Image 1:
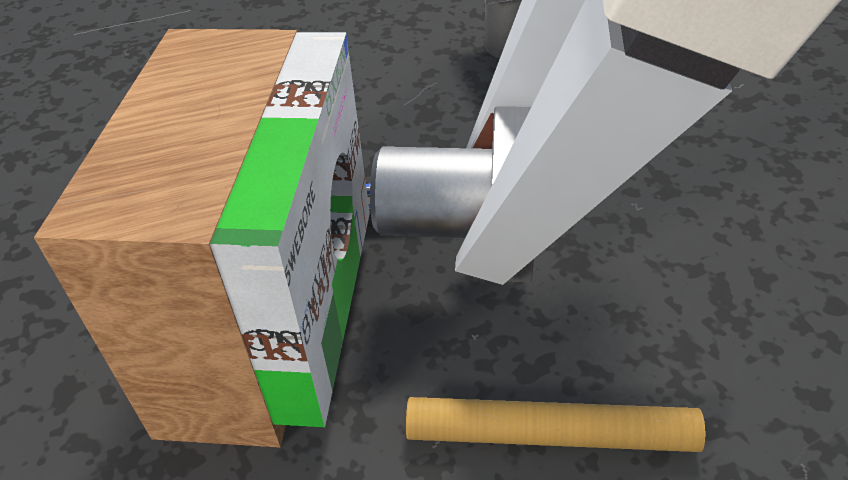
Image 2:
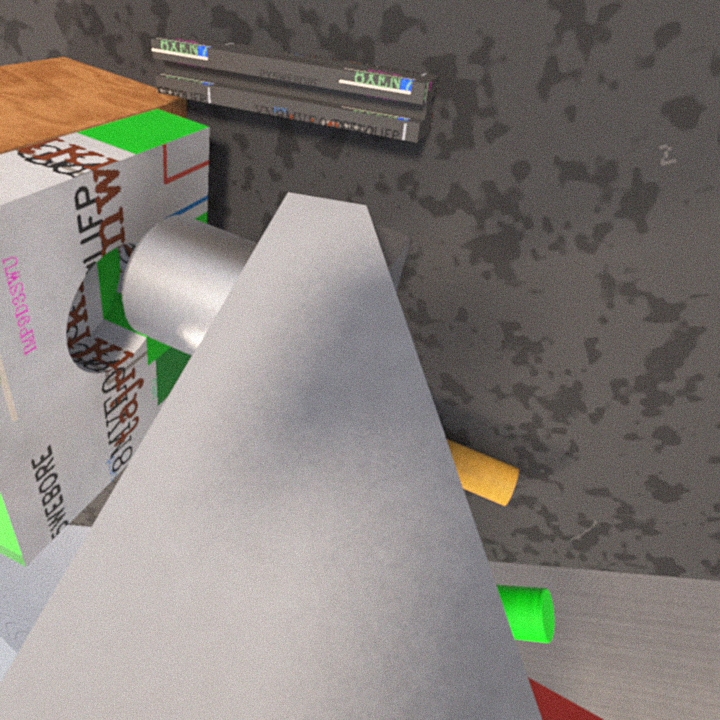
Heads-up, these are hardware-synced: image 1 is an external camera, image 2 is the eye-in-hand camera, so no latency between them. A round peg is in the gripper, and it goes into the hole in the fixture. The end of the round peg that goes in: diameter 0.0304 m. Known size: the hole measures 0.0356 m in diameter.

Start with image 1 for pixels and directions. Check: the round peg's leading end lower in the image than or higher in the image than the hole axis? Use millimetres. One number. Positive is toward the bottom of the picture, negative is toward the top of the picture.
-5.7

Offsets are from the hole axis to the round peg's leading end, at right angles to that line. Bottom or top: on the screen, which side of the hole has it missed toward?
top

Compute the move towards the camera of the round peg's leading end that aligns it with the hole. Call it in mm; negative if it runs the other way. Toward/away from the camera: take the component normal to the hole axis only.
+12.0

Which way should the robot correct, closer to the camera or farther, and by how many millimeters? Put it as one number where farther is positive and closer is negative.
-12.0 mm
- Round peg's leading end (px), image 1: [376, 190]
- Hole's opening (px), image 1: [342, 206]
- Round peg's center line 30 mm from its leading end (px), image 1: [463, 193]
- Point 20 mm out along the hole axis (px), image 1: [402, 208]
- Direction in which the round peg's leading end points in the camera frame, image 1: [-0.99, -0.03, 0.10]
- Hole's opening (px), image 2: [120, 309]
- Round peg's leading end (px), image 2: [159, 273]
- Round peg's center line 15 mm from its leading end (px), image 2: [213, 294]
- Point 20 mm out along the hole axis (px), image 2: [187, 337]
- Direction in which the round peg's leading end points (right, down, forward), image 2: [-0.91, -0.37, 0.17]
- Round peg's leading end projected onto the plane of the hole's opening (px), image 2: [127, 259]
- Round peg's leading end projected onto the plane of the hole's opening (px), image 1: [349, 190]
